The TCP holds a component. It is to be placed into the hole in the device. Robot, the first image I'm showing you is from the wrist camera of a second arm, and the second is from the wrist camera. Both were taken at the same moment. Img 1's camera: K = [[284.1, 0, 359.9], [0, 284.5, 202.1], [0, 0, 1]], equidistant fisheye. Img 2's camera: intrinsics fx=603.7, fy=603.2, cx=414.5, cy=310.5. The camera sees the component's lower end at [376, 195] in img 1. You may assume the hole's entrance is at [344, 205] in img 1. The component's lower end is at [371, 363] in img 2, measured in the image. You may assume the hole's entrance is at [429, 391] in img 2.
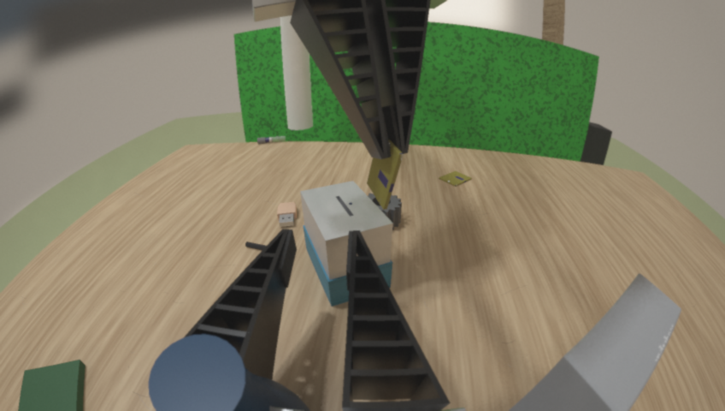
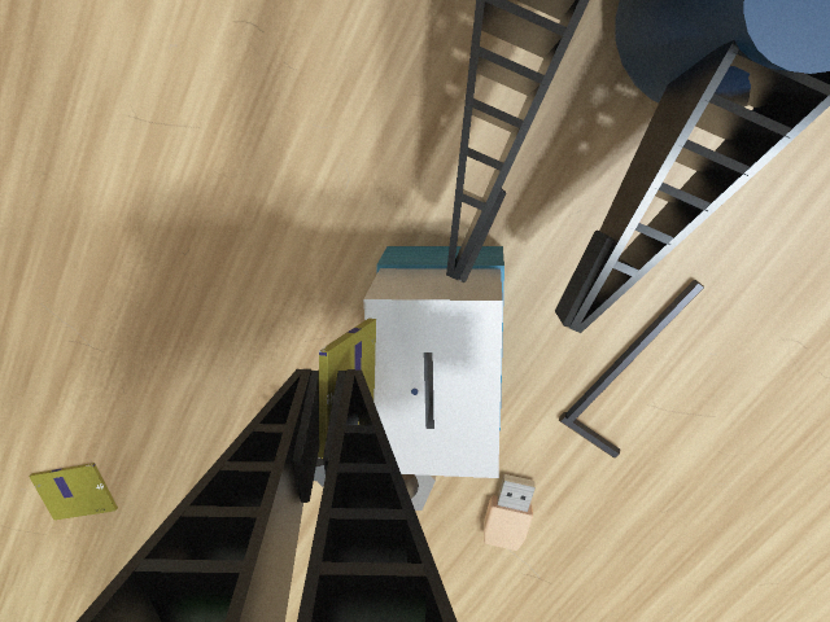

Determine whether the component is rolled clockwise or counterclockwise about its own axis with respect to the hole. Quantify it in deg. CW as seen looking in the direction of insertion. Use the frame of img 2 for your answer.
clockwise, 2°
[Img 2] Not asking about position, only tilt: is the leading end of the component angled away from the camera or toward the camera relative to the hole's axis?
away
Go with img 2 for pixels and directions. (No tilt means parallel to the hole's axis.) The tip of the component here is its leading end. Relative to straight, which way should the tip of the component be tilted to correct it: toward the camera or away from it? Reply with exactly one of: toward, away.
toward
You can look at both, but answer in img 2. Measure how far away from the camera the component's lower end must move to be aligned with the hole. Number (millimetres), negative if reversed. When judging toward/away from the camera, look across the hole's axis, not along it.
9.3
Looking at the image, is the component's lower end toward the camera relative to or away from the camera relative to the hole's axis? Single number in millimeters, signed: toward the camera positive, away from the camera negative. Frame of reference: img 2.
9.3
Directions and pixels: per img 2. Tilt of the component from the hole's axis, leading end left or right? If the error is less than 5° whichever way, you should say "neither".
right
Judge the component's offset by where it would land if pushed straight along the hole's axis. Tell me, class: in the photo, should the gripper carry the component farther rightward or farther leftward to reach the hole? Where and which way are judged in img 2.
It should carry it farther rightward.
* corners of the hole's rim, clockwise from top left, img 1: [335, 196], [339, 195], [353, 215], [349, 216]
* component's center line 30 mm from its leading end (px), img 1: [389, 146]
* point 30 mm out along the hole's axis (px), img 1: [342, 156]
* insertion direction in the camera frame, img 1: [0.01, 0.87, 0.50]
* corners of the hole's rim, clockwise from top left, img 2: [423, 352], [432, 352], [434, 429], [425, 428]
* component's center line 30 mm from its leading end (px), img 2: [326, 402]
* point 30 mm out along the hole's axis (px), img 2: [417, 454]
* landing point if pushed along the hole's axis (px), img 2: [378, 346]
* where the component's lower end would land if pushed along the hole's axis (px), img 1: [375, 211]
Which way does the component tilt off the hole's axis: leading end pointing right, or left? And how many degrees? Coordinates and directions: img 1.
left, 11°
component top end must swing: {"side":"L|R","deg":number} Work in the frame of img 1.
{"side":"L","deg":11}
